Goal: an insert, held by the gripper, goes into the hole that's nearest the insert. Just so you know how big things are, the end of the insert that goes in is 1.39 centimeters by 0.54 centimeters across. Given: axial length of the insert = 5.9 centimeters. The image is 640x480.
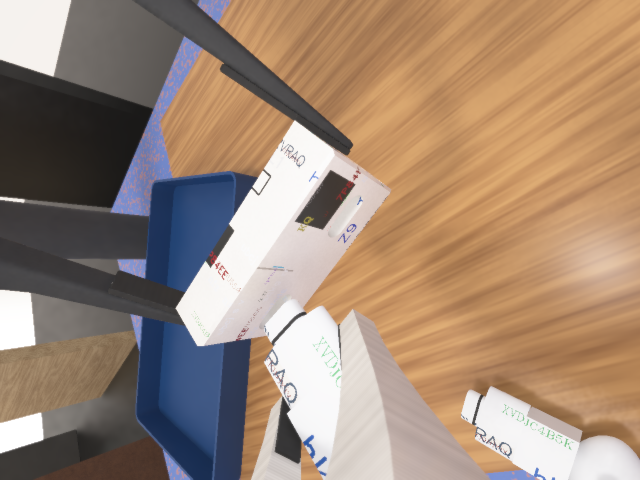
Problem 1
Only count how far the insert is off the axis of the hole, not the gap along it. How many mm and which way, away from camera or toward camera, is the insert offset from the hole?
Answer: 11.7 mm toward the camera.
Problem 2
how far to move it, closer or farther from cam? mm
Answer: farther, 11.7 mm
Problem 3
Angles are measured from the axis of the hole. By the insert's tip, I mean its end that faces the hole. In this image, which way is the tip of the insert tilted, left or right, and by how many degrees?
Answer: Right, 4.9 degrees
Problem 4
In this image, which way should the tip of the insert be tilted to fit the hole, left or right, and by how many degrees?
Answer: Left, 4.9 degrees
